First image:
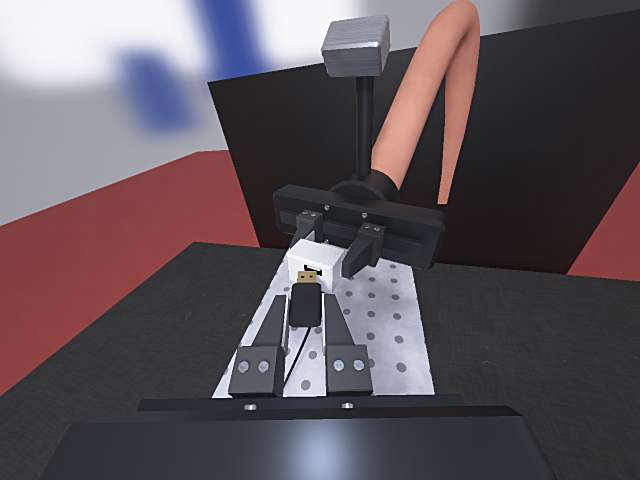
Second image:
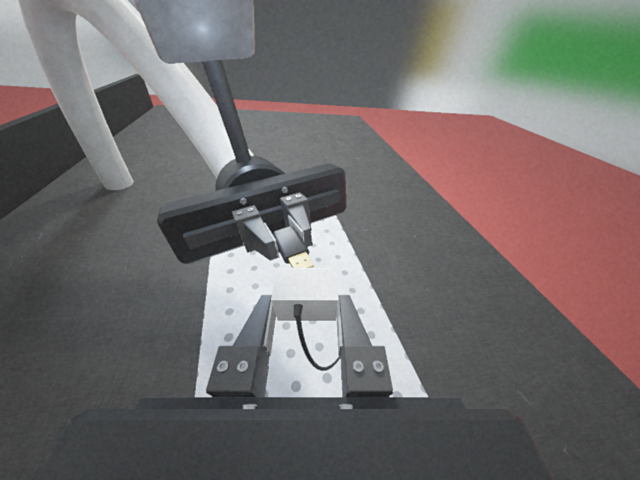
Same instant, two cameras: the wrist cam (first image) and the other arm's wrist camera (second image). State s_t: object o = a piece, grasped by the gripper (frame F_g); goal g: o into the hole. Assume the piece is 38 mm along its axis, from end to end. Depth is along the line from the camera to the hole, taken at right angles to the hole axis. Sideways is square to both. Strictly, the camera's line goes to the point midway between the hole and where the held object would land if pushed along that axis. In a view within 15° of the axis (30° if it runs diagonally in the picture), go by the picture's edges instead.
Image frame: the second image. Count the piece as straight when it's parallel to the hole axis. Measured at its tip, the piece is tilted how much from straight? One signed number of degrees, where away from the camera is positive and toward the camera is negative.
-4°
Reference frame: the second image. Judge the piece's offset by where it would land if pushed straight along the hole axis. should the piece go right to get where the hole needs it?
no
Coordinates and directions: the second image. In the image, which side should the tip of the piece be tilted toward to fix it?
Left
